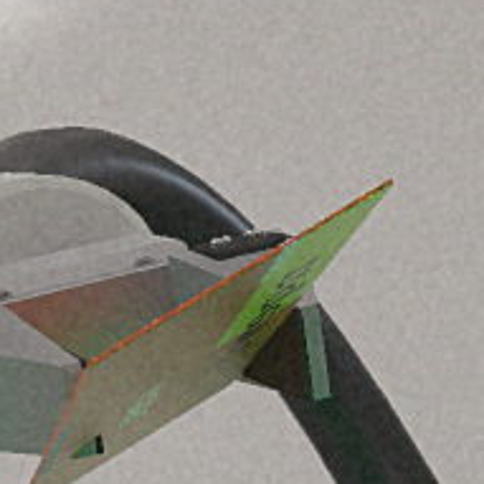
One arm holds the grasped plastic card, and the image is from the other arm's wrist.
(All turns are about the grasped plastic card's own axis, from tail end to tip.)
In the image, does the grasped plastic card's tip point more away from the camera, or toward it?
toward
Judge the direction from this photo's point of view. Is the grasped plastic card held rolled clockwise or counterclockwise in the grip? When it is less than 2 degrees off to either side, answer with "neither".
counterclockwise
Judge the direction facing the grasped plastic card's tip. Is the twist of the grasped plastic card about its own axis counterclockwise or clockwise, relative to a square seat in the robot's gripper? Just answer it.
counterclockwise
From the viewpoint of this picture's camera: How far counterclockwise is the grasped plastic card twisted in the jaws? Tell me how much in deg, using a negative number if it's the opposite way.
18
